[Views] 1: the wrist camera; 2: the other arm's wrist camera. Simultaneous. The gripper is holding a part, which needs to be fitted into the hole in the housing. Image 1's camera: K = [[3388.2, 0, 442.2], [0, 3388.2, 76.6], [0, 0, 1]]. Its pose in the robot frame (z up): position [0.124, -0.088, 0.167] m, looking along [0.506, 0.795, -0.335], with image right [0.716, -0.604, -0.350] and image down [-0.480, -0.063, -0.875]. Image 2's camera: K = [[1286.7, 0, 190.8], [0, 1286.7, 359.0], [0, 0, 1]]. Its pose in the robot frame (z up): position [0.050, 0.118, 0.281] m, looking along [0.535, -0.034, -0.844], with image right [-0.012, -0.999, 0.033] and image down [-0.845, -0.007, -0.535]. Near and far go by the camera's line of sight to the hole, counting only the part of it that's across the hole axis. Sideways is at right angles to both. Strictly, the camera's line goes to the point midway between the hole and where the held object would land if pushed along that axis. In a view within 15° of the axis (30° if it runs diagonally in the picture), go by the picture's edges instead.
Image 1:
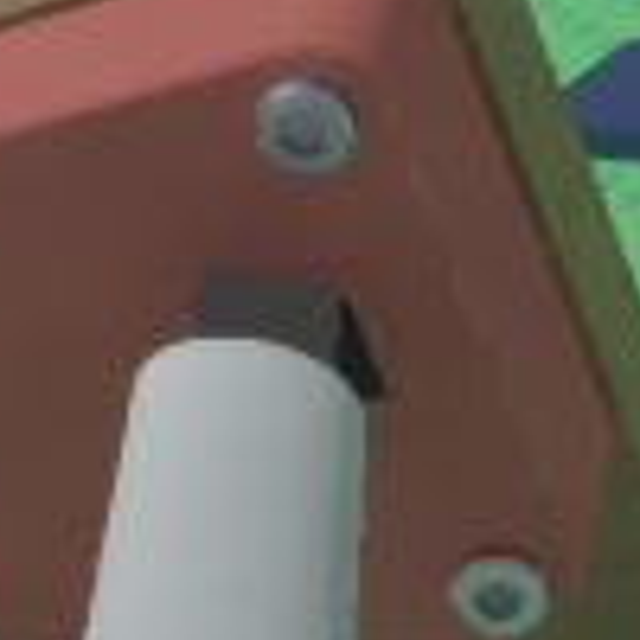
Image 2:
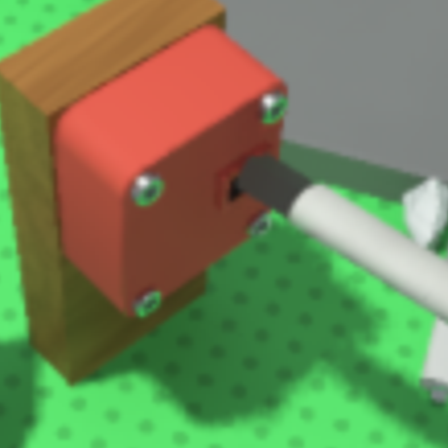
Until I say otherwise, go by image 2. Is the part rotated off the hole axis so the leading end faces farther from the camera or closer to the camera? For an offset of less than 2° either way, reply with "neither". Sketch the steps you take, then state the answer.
If it were straight, the part would be seen about 64° from end-on
It's seen about 69° from end-on
Its tail end leans 69 - 64 = 5° farther from the camera, so its leading end points closer to the camera
=> Closer
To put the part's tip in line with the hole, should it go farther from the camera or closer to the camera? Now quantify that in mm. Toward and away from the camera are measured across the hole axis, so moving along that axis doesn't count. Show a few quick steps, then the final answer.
Image 2: leading end at (251, 169), hole at (247, 180)
Image 1: leading end at (261, 314), hole at (296, 365)
Let g be the gap along the axis, d the offset away from image 2's camera, and s the offset downward in image 2
s ≈ -2.2 mm
In image 2 it looks -0.9 mm out along the axis: 0.9 g + 0.44 d = -0.9
In image 1 it looks -3.4 mm across the axis (right is positive): 0.96 d - 0.3 s = -3.4
Solving: g = 1.1 mm, d = -4.2 mm
=> 4.2 mm farther
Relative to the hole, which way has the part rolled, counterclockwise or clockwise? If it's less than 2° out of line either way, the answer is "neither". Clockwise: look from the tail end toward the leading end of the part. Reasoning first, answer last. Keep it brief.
Across its leading end, its midline runs from (245, 182) to (257, 155)
Matched to the hole, that would run from (250, 179) to (252, 159)
So it's rolled about 35° clockwise
=> Clockwise
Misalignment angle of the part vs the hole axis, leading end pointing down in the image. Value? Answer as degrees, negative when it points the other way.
8
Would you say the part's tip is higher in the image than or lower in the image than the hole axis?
Higher
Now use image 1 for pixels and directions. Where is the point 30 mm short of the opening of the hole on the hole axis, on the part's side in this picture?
(200, 610)
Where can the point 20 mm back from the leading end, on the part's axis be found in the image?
(245, 450)
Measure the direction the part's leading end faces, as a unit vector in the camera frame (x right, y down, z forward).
[0.00, -0.35, 0.94]
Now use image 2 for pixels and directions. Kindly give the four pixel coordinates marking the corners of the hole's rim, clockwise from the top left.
(229, 180), (267, 155), (264, 180), (227, 205)
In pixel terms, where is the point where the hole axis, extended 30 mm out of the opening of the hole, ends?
(350, 270)
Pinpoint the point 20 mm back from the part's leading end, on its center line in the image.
(331, 219)
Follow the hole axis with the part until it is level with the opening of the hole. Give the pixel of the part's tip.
(247, 166)
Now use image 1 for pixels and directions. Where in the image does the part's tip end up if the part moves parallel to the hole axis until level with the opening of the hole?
(264, 306)
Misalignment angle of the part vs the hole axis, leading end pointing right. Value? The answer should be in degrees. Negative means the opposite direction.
-7
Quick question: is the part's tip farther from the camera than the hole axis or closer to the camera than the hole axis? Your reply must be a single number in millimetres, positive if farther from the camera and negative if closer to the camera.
-3.3
